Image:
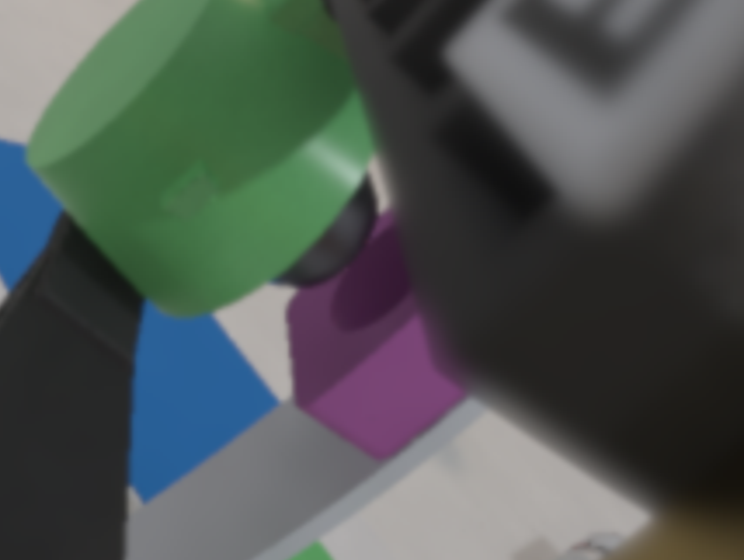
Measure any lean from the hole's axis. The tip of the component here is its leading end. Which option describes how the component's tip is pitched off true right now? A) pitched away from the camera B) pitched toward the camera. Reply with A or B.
A
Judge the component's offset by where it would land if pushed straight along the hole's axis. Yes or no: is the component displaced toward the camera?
Yes
